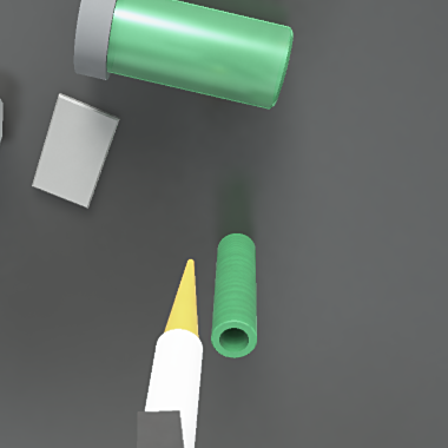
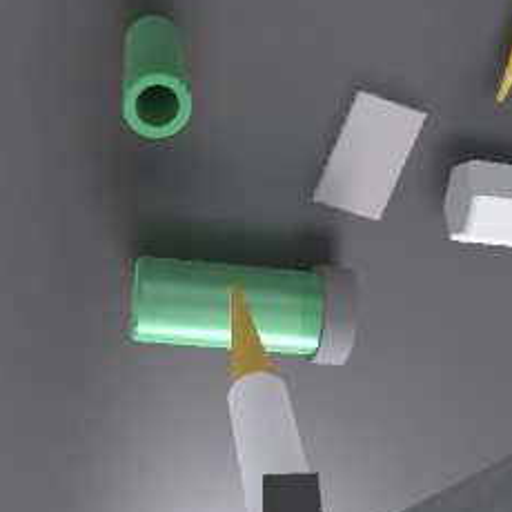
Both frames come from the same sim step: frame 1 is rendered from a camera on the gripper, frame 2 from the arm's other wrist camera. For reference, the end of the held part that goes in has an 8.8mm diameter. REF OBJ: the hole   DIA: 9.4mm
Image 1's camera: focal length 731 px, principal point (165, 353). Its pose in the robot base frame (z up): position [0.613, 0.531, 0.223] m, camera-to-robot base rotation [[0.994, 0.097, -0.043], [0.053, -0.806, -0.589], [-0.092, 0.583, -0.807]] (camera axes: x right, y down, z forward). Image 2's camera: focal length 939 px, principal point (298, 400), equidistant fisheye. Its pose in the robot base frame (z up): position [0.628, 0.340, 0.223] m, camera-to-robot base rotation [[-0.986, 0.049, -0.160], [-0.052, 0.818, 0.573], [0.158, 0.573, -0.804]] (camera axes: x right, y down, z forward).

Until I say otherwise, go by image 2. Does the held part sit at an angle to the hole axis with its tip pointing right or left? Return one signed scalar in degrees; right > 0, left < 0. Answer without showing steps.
0

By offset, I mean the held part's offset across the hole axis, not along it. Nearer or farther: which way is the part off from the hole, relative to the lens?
Farther

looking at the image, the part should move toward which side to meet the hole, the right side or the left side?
the left side

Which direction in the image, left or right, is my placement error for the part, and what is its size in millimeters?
Right, 9.8 mm
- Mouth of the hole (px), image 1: (234, 340)
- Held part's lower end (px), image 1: (190, 262)
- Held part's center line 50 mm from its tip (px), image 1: (176, 374)
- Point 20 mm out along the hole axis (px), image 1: (233, 378)
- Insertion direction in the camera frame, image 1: [0.09, -0.58, 0.81]
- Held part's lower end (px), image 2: (234, 287)
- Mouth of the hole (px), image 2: (157, 105)
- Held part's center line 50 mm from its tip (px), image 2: (264, 428)
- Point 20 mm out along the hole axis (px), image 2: (159, 136)
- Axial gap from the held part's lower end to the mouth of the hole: 16.5 mm
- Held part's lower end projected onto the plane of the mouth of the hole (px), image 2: (227, 253)
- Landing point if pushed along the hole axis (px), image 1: (194, 234)

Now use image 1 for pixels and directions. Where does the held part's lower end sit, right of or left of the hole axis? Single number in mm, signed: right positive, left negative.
-14.2

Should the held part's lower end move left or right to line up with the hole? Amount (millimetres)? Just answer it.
Right, 14.2 mm

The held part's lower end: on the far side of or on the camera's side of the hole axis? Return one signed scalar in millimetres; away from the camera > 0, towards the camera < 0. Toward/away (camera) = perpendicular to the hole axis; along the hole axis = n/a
-36.0
